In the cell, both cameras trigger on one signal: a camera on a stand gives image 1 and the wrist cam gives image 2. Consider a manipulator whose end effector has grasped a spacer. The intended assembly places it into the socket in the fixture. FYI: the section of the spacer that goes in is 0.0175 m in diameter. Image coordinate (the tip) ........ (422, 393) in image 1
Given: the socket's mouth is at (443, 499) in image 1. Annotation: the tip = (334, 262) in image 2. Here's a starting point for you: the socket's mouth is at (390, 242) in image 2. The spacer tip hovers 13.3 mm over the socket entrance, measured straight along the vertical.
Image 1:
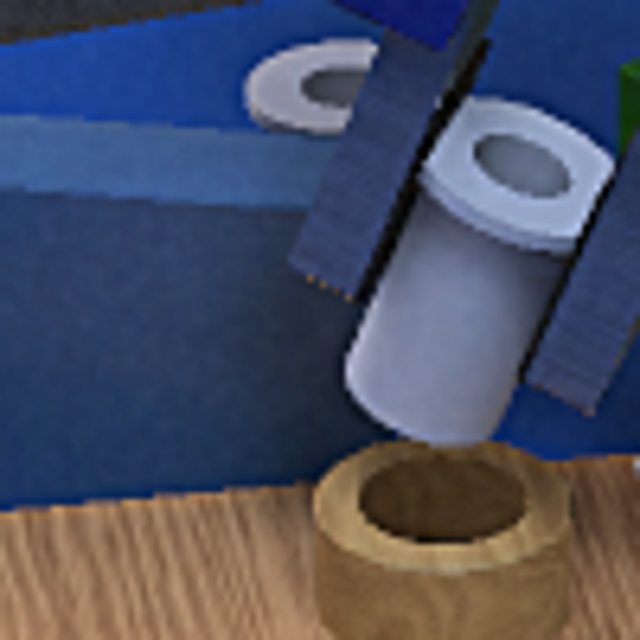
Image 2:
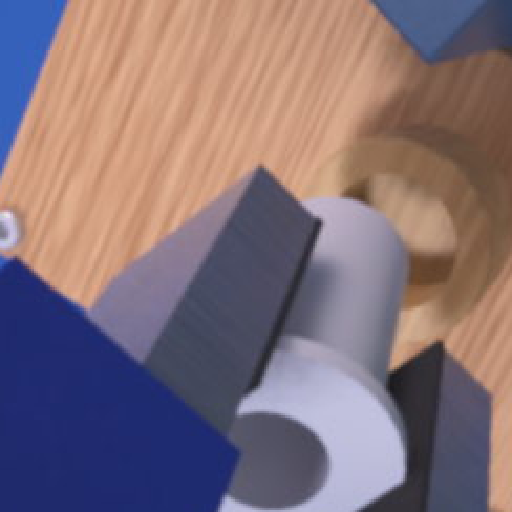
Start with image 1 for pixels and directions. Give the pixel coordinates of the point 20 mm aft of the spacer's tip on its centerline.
(486, 247)
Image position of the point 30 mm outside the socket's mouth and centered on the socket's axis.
(441, 256)
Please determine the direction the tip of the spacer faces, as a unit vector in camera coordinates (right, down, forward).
[-0.27, 0.80, 0.54]
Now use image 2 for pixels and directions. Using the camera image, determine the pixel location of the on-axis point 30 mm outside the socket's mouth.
(279, 324)
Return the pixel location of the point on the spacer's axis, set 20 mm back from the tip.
(296, 376)
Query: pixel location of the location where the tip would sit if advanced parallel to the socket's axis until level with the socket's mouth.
(377, 232)
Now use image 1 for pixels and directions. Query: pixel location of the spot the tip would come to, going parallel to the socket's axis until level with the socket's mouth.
(423, 500)
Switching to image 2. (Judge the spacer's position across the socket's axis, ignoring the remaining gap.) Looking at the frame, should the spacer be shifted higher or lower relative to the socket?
Lower
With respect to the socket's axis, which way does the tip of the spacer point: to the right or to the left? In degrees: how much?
left, 13°
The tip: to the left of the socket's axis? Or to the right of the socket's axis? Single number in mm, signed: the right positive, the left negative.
-2
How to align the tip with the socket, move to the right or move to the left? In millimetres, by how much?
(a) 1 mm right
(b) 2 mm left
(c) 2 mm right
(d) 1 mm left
c
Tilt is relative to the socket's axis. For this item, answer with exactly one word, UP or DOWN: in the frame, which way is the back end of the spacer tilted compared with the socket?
DOWN
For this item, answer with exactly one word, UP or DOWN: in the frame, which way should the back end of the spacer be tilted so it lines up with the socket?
UP
